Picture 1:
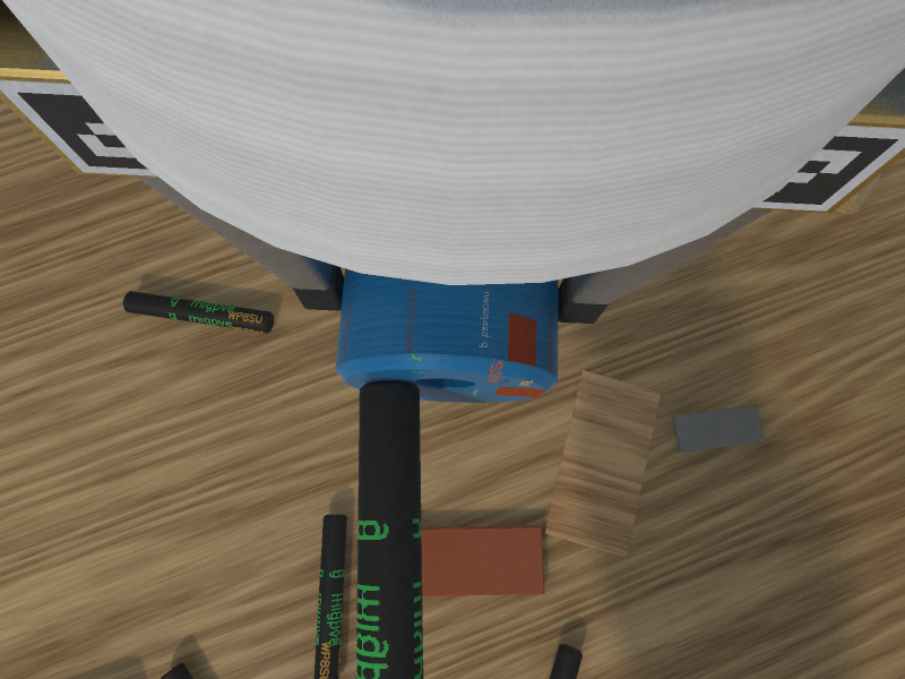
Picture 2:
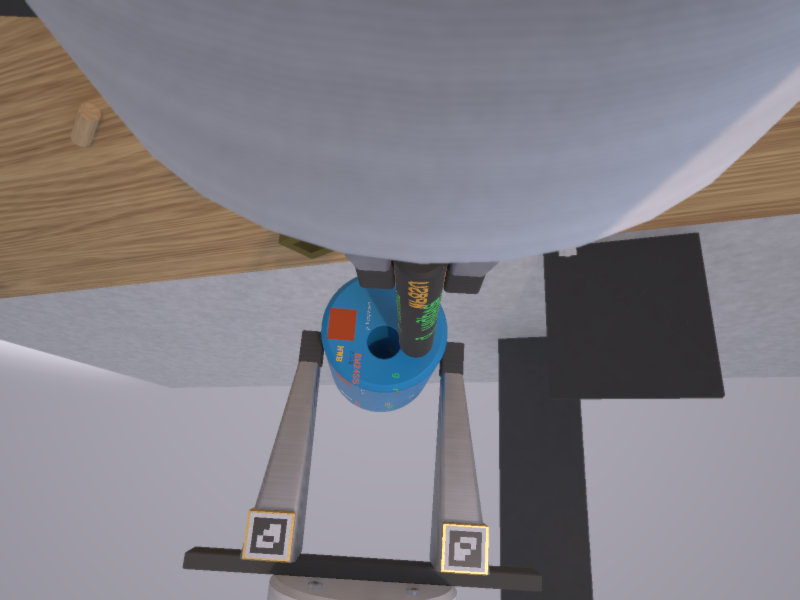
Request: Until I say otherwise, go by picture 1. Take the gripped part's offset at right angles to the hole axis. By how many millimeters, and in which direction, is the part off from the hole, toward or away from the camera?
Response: 1.4 mm away from the camera
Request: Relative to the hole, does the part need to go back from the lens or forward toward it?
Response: Forward toward the lens, 1.4 mm.
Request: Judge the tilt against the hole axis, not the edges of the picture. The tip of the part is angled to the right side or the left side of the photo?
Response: It is angled to the left side.
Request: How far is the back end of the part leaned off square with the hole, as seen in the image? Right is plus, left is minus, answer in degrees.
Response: 4.3°
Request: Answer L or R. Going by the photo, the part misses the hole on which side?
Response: L
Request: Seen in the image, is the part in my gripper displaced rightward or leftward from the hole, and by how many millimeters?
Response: Leftward, 12.2 mm
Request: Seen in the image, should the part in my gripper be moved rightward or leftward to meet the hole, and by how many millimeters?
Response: Rightward, 12.2 mm
